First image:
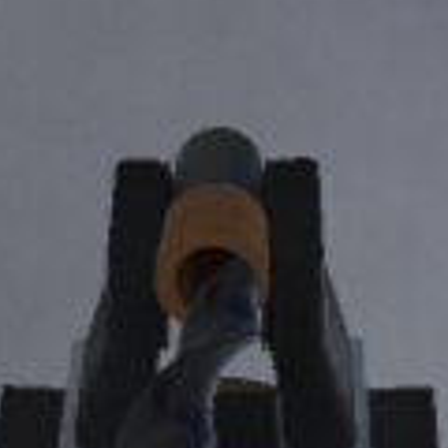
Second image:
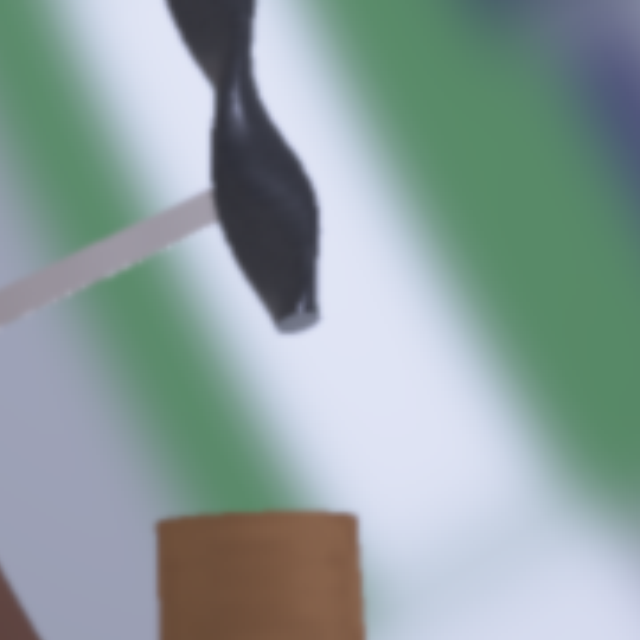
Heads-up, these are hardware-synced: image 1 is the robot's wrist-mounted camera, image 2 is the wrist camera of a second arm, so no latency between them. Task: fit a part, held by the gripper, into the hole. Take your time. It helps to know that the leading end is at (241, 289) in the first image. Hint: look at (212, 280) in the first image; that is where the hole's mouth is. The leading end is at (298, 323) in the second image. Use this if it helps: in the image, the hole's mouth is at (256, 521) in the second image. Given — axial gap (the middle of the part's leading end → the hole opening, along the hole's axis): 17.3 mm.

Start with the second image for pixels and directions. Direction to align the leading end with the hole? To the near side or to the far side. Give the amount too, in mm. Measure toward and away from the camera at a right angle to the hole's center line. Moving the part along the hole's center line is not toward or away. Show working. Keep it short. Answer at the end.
The second image: leading end at (298, 323), hole at (256, 521)
The first image: leading end at (241, 289), hole at (212, 280)
Let g be the gap along the axis, d the offset away from the second image's camera, and s the offset to the right in the second image
s ≈ 4.1 mm
In the second image it looks 16.7 mm out along the axis: 1.0 g - 0.1 d = 16.7
In the first image it looks 0.9 mm out along the axis: 0.37 g - 0.92 d - 0.09 s = 0.9
Solving: g = 17.3 mm, d = 5.6 mm
Final answer: Near side, 5.6 mm

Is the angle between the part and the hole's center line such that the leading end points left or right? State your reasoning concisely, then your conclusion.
Leading end at (298, 323)
20 mm back along its center line: (241, 112)
If it were straight, that would be at (287, 113)
The difference has a component of 46.0 px left
At about 10.96 px/mm, that's 46.0 / 10.96 = 4.2 mm
Its back end leans asin(4.2 / 20) = 12° that way, so its leading end points right
Final answer: Right

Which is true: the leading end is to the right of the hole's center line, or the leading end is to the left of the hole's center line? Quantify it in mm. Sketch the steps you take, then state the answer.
Leading end at (298, 323), hole at (256, 521)
Gap along the axis ≈ 17.3 mm
Pushed straight in, it lands at (309, 525)
Its miss has a component of 52.0 px right
Scale that way ≈ 12.79 px/mm
Offset = 52.0 / 12.79 = 4.1 mm
Final answer: Right, 4.1 mm

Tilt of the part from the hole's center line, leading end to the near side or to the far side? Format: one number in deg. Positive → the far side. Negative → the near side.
4
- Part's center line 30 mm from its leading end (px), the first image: (175, 422)
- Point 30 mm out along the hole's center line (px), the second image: (243, 164)
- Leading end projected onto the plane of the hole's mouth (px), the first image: (241, 241)
